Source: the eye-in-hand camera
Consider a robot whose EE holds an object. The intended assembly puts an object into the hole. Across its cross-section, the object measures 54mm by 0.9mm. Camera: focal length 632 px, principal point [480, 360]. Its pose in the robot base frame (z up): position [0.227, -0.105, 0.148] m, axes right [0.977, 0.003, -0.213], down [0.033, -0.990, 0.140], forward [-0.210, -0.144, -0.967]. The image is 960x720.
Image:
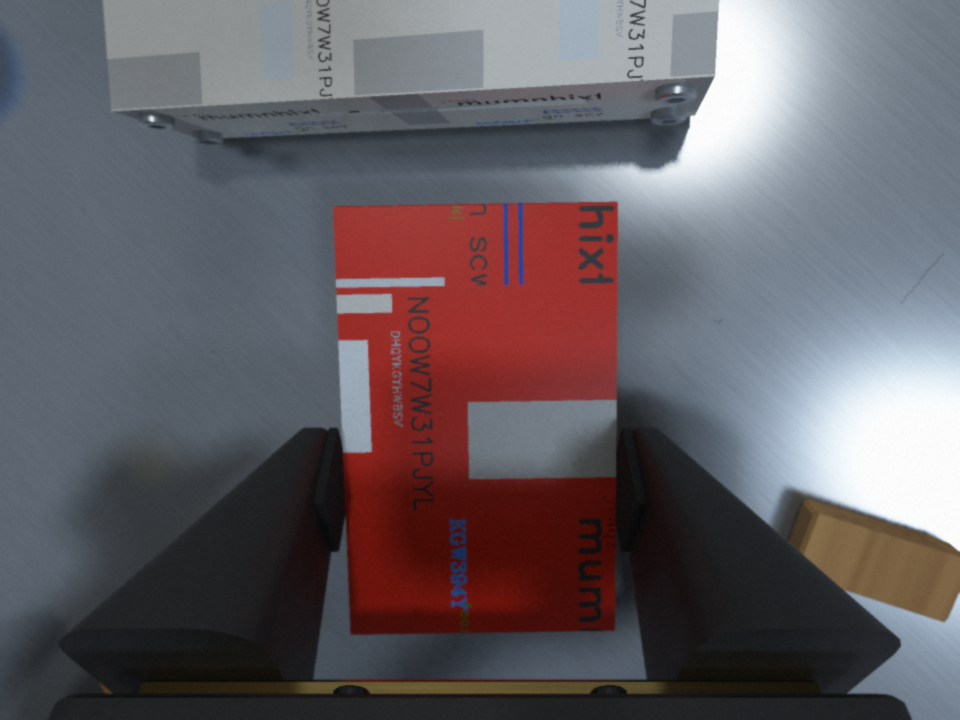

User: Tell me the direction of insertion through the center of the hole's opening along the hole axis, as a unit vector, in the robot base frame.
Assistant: [0.00, 1.00, 0.00]
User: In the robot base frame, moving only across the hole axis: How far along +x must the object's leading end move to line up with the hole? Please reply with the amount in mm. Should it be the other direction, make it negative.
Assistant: -7.6
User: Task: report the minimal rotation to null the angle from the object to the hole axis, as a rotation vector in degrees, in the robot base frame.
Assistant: [2, 0, -1]
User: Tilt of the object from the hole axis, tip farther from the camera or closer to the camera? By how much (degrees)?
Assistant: farther, 2°
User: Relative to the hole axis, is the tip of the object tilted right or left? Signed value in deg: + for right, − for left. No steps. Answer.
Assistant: -1
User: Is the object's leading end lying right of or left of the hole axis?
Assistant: right
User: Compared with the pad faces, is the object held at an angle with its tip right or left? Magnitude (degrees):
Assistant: left, 1°
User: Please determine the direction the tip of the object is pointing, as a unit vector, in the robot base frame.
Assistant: [-0.03, 1.00, -0.03]
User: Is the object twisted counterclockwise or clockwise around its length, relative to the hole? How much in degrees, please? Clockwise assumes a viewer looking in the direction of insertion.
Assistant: clockwise, 12°
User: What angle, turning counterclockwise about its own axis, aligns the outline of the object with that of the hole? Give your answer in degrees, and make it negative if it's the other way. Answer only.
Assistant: 12
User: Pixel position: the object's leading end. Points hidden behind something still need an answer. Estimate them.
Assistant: [475, 204]
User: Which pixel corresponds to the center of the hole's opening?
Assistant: [437, 109]
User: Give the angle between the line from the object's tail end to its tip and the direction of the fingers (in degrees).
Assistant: 51°
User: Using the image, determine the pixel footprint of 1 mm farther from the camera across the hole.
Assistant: 1.3
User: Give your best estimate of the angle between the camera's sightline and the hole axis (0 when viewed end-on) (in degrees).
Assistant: 77°
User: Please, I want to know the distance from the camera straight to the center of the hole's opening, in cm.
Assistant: 12.9 cm
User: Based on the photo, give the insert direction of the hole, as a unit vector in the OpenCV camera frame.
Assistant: [0.00, -0.99, -0.14]
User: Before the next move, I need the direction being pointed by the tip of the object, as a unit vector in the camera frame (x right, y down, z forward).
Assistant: [-0.02, -0.99, -0.11]
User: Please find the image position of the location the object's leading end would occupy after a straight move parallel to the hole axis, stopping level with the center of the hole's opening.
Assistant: [475, 106]
